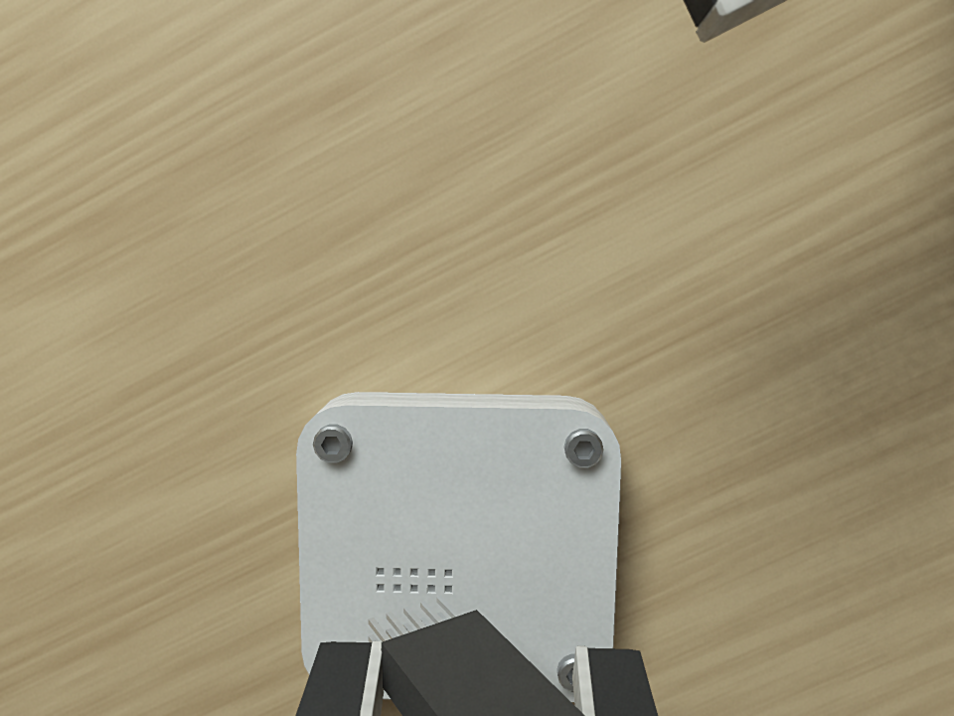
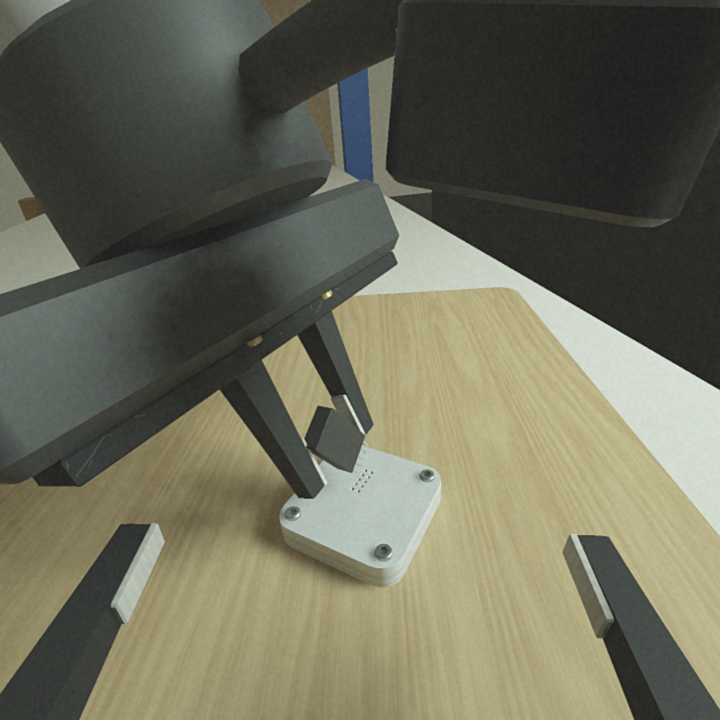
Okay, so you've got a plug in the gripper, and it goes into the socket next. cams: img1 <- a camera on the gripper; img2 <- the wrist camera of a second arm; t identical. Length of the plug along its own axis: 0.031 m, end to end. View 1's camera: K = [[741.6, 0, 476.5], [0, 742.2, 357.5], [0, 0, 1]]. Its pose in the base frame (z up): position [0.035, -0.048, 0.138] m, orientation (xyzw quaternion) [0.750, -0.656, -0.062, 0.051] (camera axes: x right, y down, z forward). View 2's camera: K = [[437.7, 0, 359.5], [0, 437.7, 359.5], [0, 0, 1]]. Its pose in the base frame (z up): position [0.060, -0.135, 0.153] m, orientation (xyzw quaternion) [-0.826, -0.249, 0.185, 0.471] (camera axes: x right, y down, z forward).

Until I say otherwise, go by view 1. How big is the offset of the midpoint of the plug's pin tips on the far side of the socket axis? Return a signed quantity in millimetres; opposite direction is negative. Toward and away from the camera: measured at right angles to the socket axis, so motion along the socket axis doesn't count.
0.0
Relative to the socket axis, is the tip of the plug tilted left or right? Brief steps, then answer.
Tip at (405, 617)
10 mm back along its center line: (442, 661)
If it were straight, that would be at (395, 659)
The difference has a component of 46.7 px right
At about 8.21 px/mm, that's 46.7 / 8.21 = 5.7 mm
Its back end leans asin(5.7 / 10) = 35° that way, so its tip points left
Answer: Left
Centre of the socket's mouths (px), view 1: (414, 580)
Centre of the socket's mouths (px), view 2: (362, 480)
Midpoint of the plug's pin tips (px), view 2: (360, 458)
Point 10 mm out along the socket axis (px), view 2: (360, 460)
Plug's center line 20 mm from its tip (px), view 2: (333, 439)
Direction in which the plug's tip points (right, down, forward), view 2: [0.43, 0.48, 0.77]
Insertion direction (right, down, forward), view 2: [0.07, 0.87, 0.49]
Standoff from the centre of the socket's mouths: 10.9 mm
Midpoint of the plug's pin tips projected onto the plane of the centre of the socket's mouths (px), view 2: (362, 480)
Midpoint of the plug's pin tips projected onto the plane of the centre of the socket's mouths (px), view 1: (414, 580)
